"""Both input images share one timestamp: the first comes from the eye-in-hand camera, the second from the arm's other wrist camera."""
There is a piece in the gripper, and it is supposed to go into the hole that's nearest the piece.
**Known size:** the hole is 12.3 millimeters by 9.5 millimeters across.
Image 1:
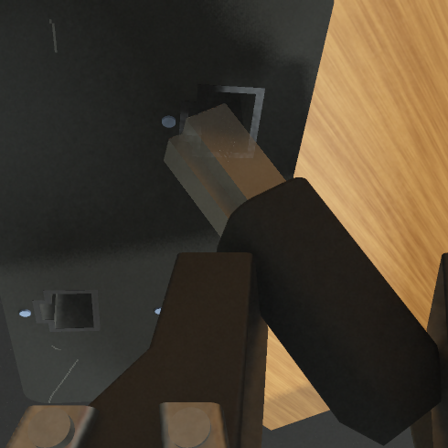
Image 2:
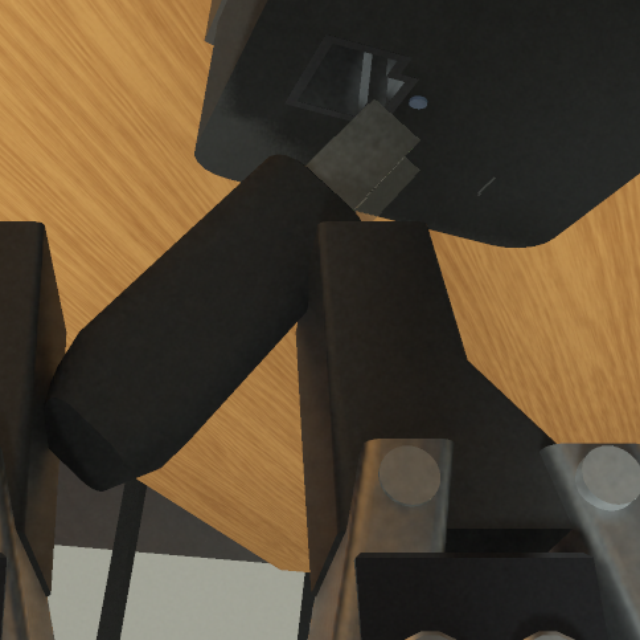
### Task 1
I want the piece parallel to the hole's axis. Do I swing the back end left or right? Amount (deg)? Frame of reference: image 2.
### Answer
Right, 26.8 degrees

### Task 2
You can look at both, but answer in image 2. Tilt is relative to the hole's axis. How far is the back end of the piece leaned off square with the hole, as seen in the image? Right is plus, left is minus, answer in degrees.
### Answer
-26.8°

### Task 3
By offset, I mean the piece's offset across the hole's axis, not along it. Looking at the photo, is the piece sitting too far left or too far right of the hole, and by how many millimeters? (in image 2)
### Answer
Too far right, 3.8 mm

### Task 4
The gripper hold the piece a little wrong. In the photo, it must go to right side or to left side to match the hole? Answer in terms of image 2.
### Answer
Left side

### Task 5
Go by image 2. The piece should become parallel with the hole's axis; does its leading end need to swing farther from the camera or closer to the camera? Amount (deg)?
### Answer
Closer, 21.0 degrees

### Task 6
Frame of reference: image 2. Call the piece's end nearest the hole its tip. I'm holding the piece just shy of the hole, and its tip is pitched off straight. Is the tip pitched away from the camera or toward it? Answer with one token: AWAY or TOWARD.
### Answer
AWAY

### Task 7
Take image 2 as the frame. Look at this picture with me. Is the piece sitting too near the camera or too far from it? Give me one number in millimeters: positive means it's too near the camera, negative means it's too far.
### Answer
-4.1 mm

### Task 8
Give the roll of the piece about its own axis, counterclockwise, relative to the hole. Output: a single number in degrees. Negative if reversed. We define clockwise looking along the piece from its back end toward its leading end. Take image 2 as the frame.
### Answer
-3.7

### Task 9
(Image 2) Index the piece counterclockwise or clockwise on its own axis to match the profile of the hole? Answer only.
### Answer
Counterclockwise
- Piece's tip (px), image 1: x=197, y=135
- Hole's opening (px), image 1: x=227, y=123
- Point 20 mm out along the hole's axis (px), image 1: x=238, y=226
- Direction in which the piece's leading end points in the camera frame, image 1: [-0.60, -0.78, 0.19]
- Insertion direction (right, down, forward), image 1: [-0.16, -0.81, 0.56]
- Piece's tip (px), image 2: x=373, y=147
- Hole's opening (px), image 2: x=345, y=81
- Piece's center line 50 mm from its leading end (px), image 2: x=80, y=442
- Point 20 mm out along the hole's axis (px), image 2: x=325, y=243
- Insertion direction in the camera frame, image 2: [0.16, -0.90, 0.41]
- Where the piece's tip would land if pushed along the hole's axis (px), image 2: x=377, y=104
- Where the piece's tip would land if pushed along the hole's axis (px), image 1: x=195, y=108
